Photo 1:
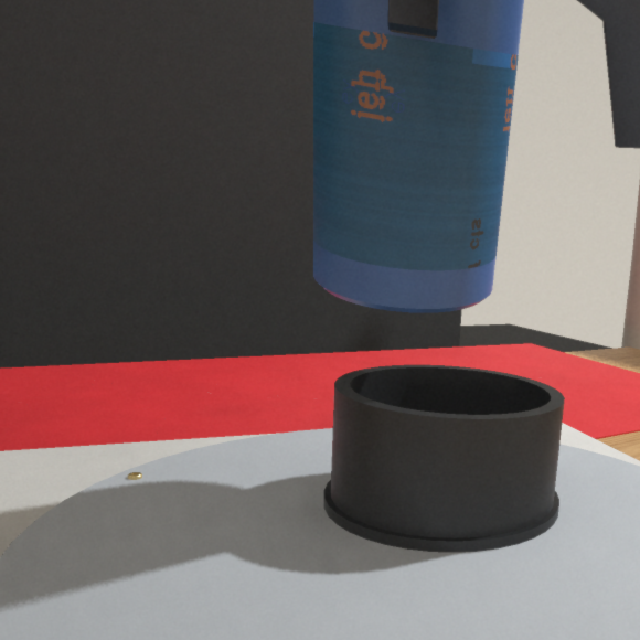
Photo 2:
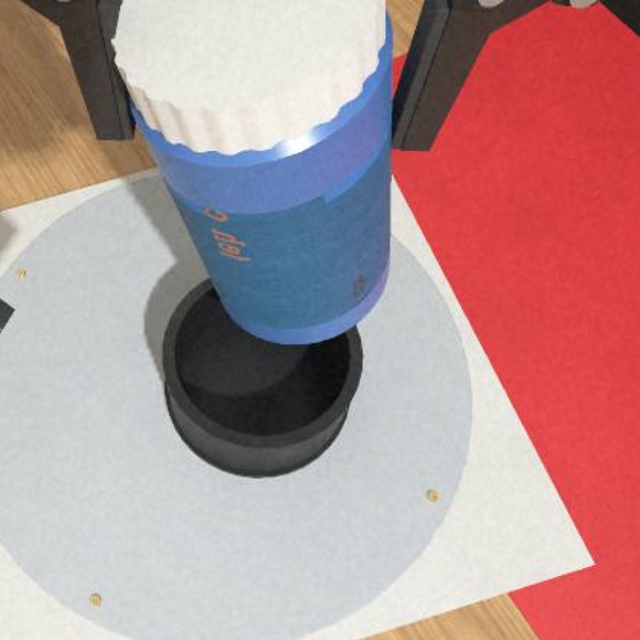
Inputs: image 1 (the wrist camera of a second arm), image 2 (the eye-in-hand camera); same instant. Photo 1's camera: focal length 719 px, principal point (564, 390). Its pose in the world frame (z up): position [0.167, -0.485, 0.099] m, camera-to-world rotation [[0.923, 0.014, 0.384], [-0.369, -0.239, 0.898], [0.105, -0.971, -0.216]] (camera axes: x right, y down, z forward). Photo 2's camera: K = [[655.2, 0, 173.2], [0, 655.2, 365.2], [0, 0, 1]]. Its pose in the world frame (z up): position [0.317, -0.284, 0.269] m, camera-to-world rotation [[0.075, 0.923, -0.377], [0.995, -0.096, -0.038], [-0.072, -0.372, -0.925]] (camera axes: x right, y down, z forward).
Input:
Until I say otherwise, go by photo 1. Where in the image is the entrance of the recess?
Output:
(452, 388)
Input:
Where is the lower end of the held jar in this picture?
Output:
(405, 284)
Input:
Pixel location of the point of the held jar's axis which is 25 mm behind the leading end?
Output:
(409, 207)
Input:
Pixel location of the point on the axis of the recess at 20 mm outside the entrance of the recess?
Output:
(457, 327)
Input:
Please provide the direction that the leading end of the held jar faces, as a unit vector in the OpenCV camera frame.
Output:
[-0.15, 0.90, 0.42]
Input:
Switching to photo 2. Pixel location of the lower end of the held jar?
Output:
(300, 269)
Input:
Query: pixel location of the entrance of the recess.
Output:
(261, 351)
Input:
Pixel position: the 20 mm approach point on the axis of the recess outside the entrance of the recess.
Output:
(264, 328)
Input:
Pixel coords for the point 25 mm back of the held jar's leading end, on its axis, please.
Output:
(291, 227)
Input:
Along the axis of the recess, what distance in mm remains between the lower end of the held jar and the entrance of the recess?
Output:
31.1 mm
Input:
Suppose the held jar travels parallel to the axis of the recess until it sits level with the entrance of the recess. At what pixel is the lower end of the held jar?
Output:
(291, 311)
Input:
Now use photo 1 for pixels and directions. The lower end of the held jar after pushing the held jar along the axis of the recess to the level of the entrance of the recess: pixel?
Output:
(399, 378)
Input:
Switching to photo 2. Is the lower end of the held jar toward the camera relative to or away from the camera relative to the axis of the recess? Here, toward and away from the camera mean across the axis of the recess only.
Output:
Away
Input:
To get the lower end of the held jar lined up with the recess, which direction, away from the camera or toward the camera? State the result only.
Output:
Toward
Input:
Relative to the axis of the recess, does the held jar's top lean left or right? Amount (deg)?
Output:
12° left
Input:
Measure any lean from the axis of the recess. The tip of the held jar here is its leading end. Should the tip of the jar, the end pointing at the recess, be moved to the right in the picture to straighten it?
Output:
No
